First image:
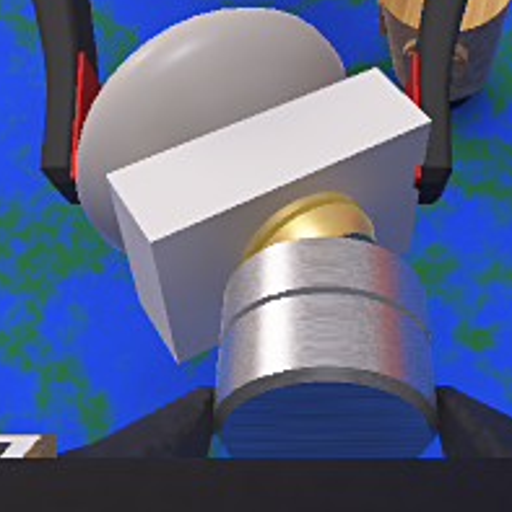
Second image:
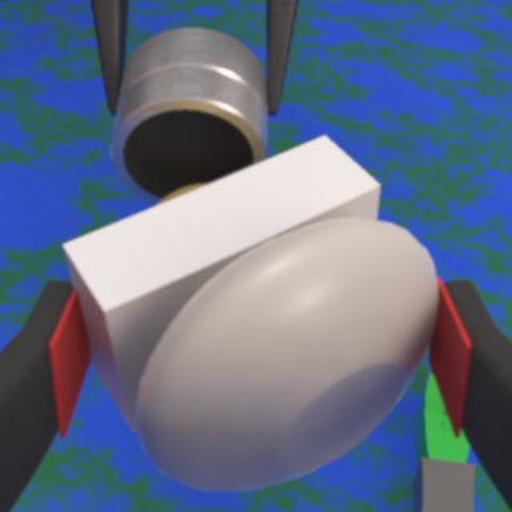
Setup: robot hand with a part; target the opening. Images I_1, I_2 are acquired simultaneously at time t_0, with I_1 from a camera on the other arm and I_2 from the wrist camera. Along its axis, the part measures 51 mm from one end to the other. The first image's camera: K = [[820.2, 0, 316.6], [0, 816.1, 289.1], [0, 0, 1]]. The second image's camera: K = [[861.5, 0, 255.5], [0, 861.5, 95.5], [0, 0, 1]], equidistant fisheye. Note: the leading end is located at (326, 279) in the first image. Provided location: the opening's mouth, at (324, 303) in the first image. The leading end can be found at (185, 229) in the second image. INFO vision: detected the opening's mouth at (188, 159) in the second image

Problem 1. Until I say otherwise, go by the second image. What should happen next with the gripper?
Tilt the part's rear end 31° to the left and 8° further from the camera, pivoting on its leading end. Move the part 7.7 mm nearer to the camera. Then guide it straight in.
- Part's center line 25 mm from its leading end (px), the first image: (254, 189)
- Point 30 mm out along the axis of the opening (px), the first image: (323, 173)
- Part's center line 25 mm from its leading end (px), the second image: (253, 313)
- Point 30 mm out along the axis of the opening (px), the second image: (178, 279)
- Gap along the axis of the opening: 11.5 mm
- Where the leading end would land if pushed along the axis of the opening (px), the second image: (188, 186)
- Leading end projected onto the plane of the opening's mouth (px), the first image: (326, 333)
